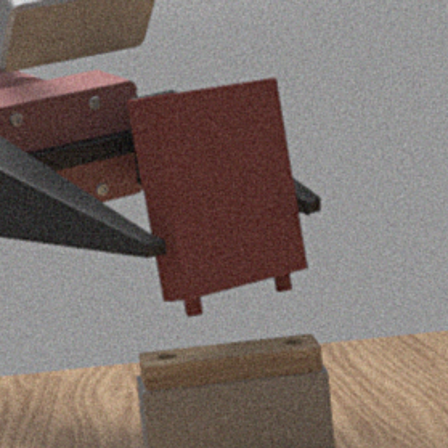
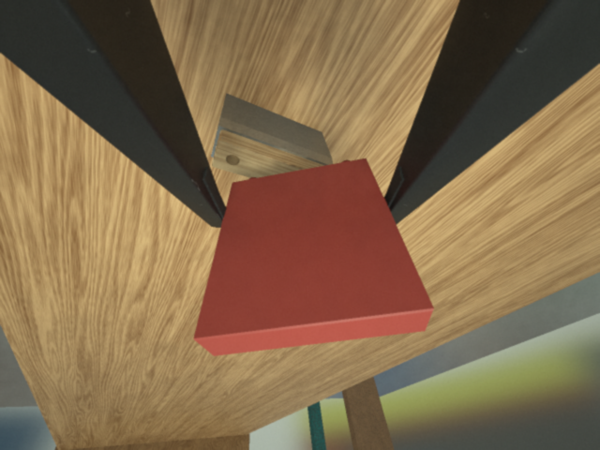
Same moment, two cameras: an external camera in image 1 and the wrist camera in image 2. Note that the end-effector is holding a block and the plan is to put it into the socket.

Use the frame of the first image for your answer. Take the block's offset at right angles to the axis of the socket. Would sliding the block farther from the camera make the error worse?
Yes

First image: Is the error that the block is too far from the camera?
Yes

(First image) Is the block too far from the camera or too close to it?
Too far from the camera, by 15.4 mm.

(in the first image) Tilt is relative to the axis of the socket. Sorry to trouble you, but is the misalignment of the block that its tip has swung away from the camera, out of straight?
No

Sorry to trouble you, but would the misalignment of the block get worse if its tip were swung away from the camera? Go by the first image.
No

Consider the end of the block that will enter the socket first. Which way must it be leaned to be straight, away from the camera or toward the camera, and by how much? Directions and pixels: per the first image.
Away from the camera, 9°

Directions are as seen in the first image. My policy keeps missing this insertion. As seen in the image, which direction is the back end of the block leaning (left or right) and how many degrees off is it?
Left, 6 degrees

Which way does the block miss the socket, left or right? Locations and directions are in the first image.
right
